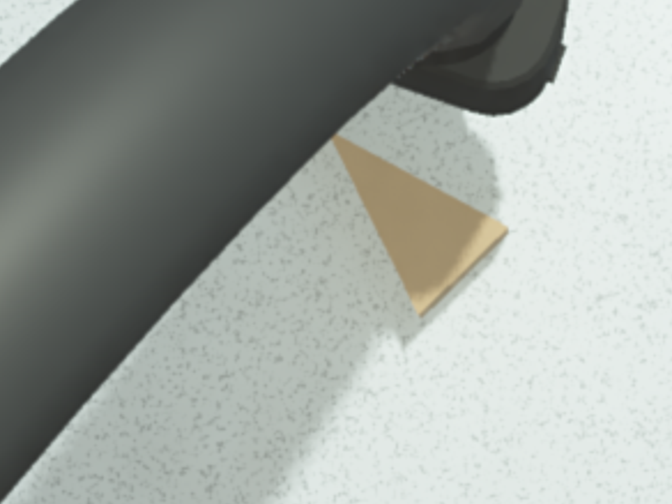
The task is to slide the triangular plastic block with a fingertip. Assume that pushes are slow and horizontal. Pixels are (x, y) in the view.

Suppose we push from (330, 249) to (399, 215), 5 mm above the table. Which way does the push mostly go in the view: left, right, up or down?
right

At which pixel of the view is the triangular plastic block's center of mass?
(418, 226)

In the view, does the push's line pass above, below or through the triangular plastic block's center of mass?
Above it

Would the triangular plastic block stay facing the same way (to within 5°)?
No
